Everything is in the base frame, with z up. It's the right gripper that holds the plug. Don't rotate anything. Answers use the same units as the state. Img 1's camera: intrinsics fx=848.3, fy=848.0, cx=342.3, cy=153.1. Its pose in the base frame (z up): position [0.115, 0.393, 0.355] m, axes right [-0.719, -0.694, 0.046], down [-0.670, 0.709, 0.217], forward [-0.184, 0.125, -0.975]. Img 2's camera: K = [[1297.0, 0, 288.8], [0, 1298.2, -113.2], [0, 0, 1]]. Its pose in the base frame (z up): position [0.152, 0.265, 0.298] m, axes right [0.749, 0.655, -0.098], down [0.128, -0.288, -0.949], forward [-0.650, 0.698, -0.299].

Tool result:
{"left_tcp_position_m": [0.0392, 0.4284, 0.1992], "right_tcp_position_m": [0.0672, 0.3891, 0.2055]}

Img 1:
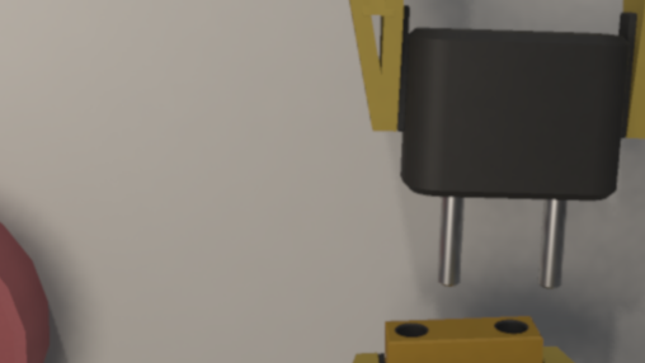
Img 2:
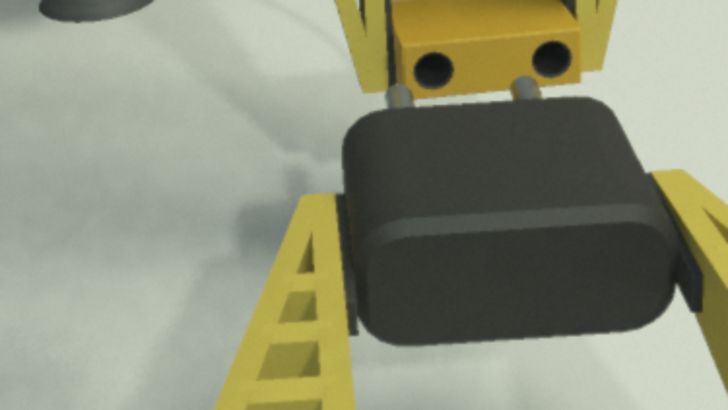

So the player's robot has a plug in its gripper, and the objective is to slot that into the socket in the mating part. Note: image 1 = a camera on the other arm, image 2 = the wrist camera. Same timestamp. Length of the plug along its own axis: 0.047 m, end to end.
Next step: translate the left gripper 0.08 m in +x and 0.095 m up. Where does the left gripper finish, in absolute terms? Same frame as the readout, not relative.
[0.1192, 0.4284, 0.2942]

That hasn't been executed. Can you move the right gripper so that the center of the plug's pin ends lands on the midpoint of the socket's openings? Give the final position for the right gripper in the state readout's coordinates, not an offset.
[0.0658, 0.4001, 0.2049]
